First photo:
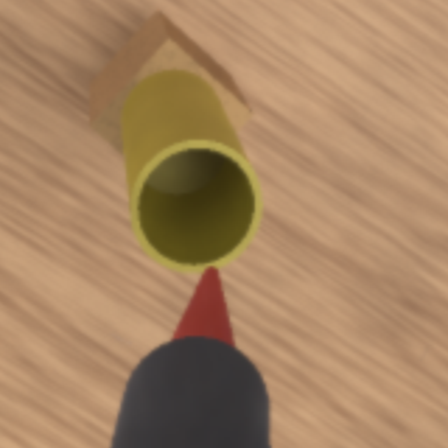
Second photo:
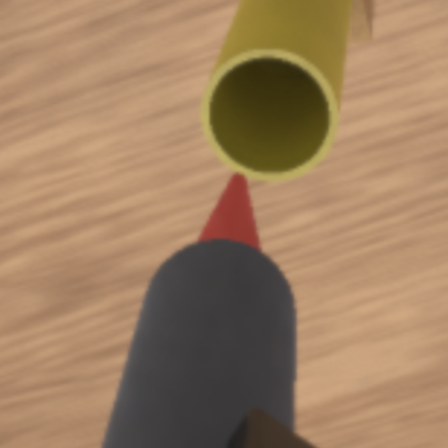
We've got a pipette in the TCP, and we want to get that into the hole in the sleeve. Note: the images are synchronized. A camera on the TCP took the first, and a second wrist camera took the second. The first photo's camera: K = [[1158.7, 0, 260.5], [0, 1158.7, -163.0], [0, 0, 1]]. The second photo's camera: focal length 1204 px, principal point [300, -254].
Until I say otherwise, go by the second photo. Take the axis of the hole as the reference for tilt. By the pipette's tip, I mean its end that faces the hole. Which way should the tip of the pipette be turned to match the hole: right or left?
Right
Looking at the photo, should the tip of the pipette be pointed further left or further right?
It should be pointed further right.
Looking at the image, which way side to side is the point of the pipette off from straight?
Left
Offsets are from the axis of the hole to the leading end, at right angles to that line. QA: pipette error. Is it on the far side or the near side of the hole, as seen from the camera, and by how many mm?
Near side, 1 mm
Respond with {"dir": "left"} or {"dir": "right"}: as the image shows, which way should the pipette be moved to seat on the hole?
{"dir": "right"}
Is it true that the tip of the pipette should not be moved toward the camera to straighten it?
No
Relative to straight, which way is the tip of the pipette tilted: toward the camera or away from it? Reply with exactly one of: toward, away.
away
